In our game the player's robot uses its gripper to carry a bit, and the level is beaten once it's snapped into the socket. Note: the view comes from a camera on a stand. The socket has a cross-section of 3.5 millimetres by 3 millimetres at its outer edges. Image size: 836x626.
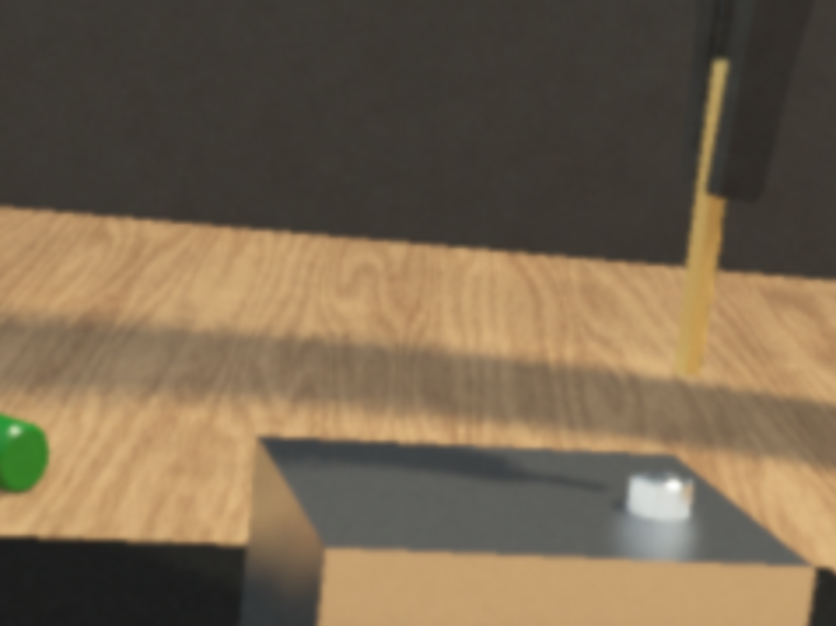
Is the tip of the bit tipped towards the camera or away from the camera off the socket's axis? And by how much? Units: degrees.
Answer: 0°
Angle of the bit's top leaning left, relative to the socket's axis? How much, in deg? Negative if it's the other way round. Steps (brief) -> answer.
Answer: Tip at [687, 373]
10 mm back along its center line: [700, 273]
If it were straight, that would be at [700, 273]
The difference has a component of 0.0 px right
At about 10.39 px/mm, that's 0.0 / 10.39 = 0.0 mm
Its top leans asin(0.0 / 10) = 0° that way
=> 0
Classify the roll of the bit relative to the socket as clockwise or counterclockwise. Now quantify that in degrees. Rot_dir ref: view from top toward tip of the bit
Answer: Unclear from this view: probably between 40° clockwise and 13° counterclockwise. A closer look or another angle would help.
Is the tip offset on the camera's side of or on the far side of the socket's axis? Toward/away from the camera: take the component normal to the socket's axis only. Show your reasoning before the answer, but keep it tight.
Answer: Tip at [687, 373], socket at [662, 475]
Gap along the axis ≈ 9.3 mm
Pushed straight in, it lands at [674, 464]
Its miss has a component of 12.5 px away from the camera
Scale that way ≈ 2.25 px/mm
Offset = 12.5 / 2.25 = 5.6 mm
=> Far side
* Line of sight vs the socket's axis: 77°
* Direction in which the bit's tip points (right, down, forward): [-0.08, 0.95, 0.30]
